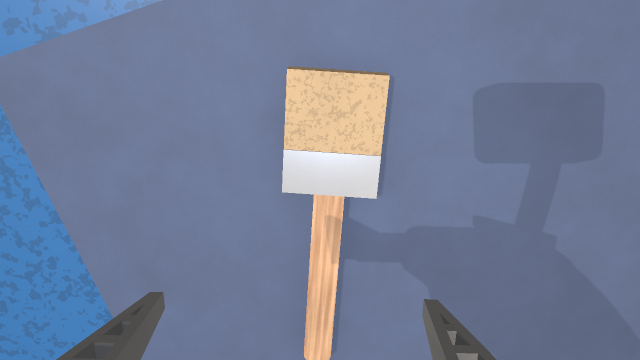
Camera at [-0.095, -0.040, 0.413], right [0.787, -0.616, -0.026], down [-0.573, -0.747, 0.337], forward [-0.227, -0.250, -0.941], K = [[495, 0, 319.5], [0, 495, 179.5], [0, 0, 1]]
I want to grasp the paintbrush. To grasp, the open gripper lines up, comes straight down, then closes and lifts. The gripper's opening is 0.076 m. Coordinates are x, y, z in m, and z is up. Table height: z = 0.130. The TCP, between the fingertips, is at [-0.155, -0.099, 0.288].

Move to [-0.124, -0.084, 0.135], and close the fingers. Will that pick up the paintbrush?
Yes
